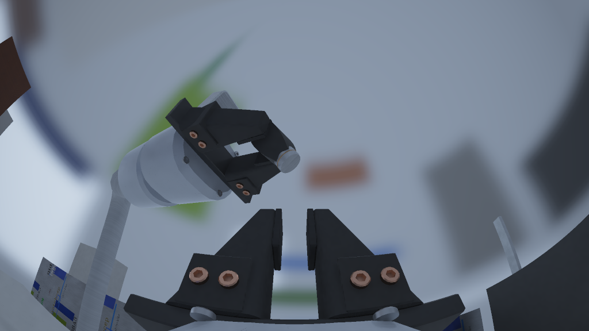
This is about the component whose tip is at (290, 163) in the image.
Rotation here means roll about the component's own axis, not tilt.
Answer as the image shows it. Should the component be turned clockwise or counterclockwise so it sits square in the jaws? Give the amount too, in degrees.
clockwise, 12°

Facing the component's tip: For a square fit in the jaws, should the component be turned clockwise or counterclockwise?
clockwise

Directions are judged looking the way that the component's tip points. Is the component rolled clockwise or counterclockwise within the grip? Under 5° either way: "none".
clockwise

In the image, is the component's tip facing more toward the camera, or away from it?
toward
